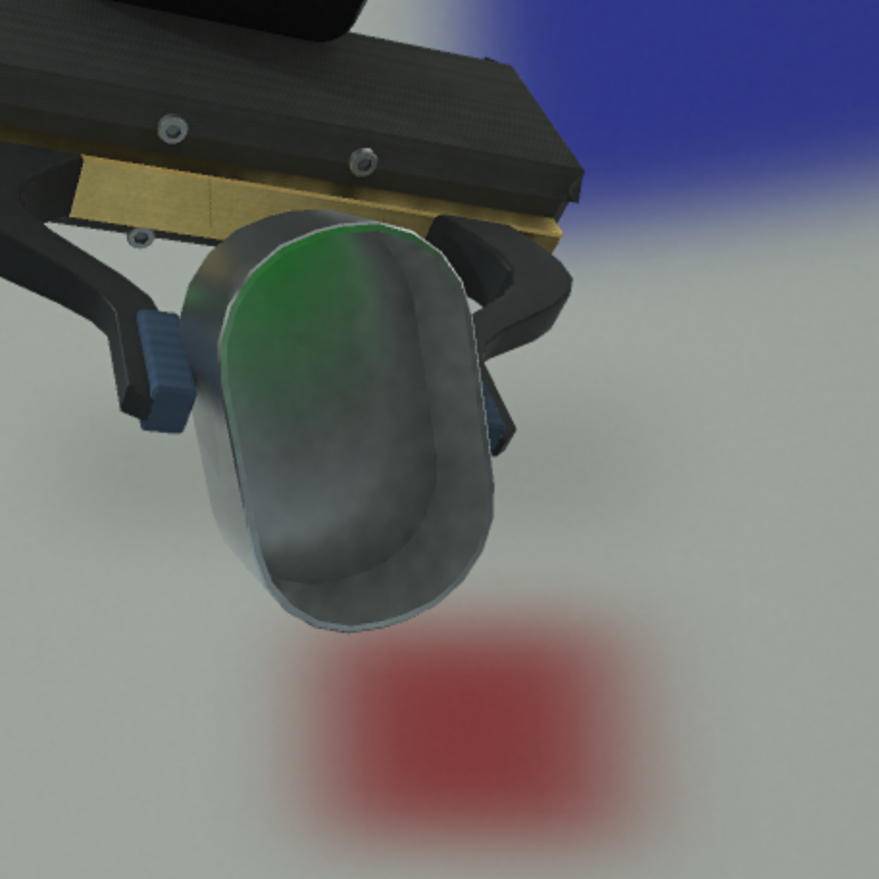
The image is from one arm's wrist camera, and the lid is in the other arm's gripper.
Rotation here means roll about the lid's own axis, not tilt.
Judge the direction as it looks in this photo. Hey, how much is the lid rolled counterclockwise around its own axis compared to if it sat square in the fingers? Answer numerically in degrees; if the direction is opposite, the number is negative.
21
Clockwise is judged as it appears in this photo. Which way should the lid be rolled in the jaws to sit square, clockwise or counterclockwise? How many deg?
Clockwise, 21°
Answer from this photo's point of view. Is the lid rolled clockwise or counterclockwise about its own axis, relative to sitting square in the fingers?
Counterclockwise
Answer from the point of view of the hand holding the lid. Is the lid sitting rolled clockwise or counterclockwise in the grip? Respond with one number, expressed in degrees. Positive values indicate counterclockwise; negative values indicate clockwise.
-21
